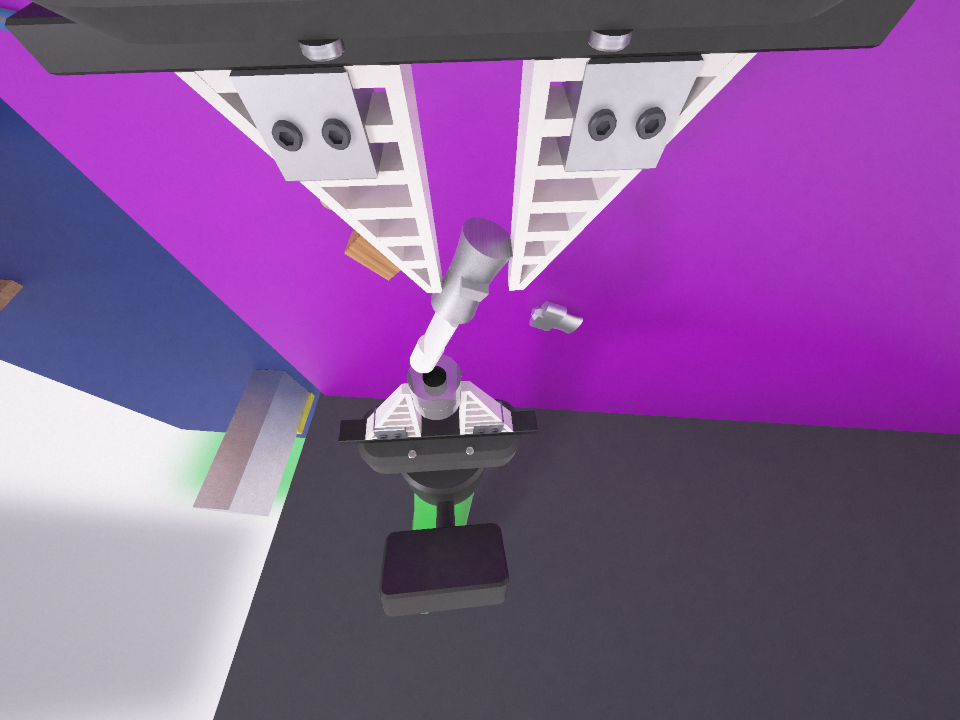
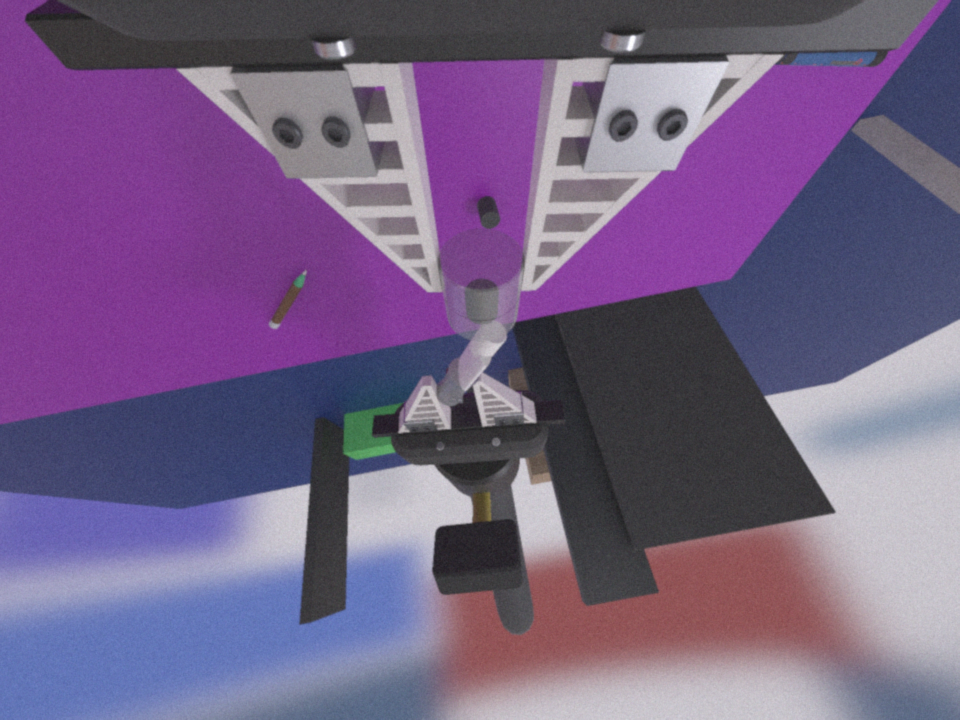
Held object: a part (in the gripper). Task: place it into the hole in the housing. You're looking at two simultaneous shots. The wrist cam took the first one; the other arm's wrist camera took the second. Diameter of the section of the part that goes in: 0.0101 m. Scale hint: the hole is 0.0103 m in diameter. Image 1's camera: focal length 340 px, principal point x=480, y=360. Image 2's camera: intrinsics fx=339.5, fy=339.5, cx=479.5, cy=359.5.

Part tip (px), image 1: x=422, y=362
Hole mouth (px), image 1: x=434, y=376
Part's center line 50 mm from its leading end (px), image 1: x=469, y=275
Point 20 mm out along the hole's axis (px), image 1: x=431, y=352
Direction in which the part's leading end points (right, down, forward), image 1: [-0.40, 0.50, 0.77]
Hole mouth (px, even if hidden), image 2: x=482, y=311
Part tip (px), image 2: x=494, y=331
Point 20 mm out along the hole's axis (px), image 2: x=482, y=343
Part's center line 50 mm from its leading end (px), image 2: x=456, y=382
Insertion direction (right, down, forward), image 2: [-0.02, -0.48, -0.88]
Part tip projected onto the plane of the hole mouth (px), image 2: x=495, y=311
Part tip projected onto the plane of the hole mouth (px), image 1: x=424, y=376
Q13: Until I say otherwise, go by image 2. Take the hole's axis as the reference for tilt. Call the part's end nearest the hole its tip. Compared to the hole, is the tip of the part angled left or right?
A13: Right.
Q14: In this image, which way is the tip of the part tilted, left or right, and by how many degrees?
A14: Right, 20 degrees
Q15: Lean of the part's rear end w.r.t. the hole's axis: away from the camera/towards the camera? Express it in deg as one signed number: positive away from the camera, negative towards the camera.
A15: 1
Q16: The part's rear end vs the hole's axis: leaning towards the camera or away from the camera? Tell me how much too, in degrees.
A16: Away, 1°
